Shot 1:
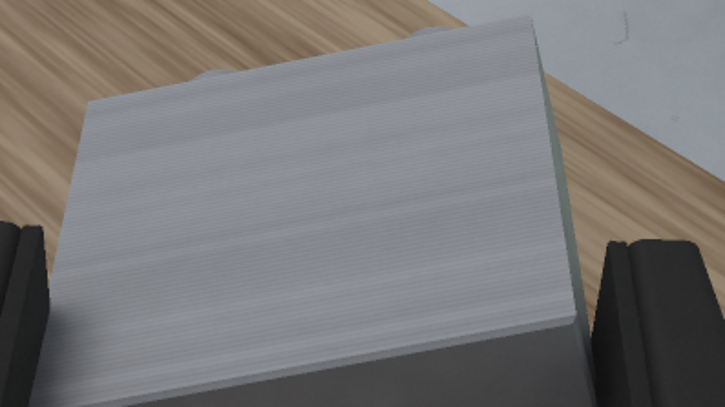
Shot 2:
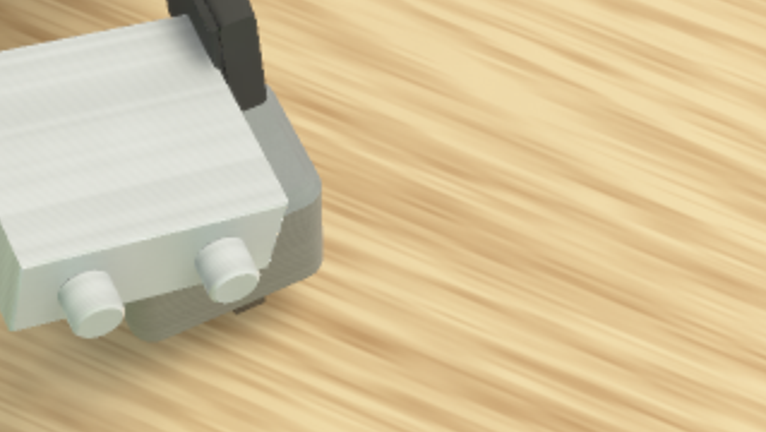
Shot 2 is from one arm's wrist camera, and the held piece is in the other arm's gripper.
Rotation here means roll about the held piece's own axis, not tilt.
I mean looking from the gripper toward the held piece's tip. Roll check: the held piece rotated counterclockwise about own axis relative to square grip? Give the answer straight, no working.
yes
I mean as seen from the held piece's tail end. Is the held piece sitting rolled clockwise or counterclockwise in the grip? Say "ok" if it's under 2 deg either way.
counterclockwise
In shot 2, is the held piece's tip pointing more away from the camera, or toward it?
toward
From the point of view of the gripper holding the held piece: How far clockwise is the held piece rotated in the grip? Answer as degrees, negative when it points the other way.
-16
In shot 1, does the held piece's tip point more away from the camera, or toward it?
away
